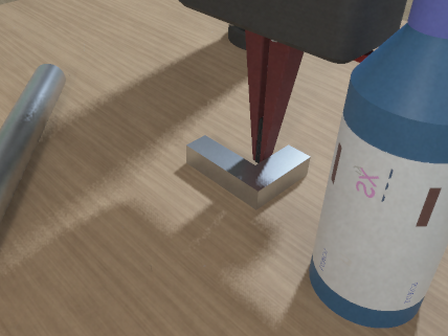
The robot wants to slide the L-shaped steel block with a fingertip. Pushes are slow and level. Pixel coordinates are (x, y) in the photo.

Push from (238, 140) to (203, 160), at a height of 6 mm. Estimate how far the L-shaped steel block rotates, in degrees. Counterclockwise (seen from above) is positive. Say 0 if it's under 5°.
22
